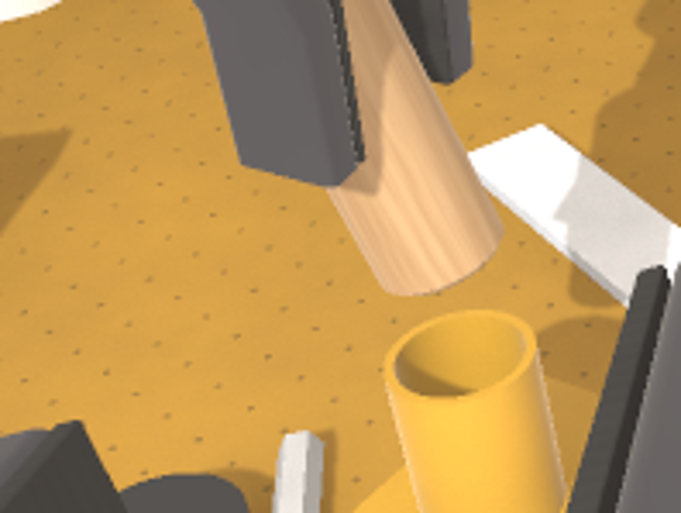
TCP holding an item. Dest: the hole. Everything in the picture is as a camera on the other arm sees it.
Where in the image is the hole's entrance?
(460, 355)

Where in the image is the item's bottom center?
(444, 258)

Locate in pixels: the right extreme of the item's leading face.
(499, 233)

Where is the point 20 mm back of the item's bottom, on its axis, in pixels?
(396, 169)

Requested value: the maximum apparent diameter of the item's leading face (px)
121

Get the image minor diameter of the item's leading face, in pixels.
56

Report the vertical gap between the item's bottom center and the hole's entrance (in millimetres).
22.9

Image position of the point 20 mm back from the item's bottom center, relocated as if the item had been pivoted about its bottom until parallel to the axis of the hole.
(422, 164)

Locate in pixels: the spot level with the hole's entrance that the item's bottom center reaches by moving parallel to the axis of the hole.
(467, 358)

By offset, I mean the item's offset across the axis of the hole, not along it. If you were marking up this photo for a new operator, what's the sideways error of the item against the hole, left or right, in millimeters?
Right, 1.2 mm

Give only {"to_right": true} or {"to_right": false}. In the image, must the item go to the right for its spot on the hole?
{"to_right": false}

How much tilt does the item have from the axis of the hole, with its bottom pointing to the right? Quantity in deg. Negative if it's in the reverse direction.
13

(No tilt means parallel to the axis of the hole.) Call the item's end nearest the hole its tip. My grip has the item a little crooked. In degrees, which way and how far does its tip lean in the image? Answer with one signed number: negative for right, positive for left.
-13°
